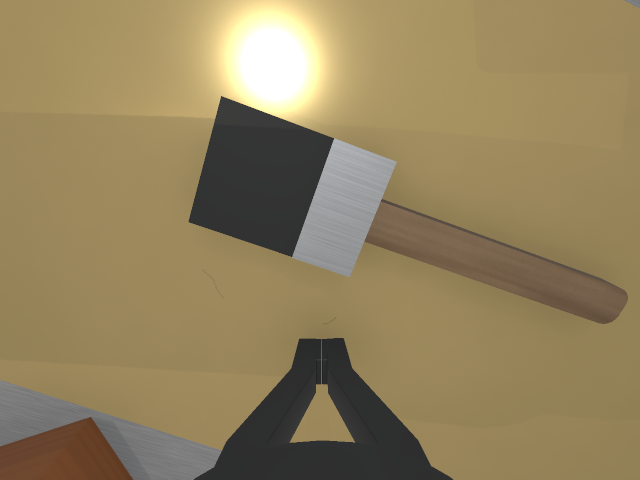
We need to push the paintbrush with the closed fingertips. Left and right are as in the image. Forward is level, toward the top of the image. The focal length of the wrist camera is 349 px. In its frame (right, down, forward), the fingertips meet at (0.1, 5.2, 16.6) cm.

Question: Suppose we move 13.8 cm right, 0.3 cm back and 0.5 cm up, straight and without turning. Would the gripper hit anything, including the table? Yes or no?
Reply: No

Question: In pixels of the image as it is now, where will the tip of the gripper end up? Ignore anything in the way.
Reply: (618, 362)

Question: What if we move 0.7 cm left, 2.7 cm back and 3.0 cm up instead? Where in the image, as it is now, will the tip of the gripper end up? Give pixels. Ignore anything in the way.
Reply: (303, 450)
